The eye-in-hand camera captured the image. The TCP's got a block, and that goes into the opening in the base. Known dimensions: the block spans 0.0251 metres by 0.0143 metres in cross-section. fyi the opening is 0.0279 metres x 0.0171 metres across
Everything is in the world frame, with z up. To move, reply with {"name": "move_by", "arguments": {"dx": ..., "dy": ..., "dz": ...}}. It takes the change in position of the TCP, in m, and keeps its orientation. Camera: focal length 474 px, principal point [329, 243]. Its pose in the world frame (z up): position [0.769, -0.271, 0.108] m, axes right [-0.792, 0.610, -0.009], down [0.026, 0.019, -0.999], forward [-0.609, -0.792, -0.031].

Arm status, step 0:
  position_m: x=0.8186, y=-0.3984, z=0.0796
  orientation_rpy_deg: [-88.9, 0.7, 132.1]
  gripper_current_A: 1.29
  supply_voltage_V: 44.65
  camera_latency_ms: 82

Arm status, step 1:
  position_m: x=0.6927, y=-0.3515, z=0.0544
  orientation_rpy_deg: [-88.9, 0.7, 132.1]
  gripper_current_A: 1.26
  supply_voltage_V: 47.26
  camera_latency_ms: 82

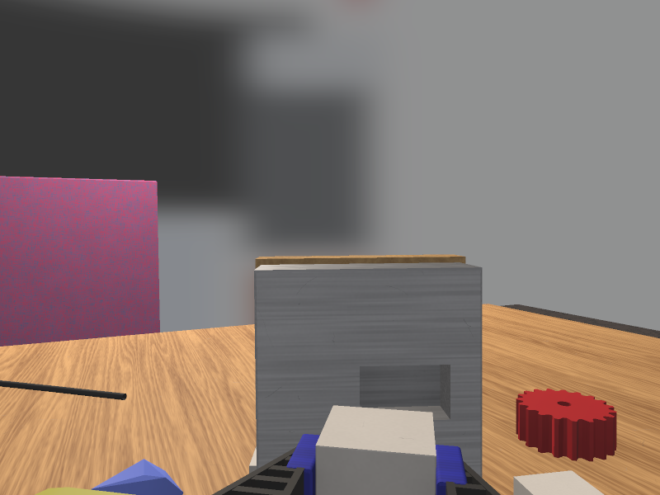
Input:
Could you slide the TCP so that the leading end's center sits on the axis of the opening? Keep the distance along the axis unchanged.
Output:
{"name": "move_by", "arguments": {"dx": -0.0089, "dy": 0.0063, "dz": 0.0025}}
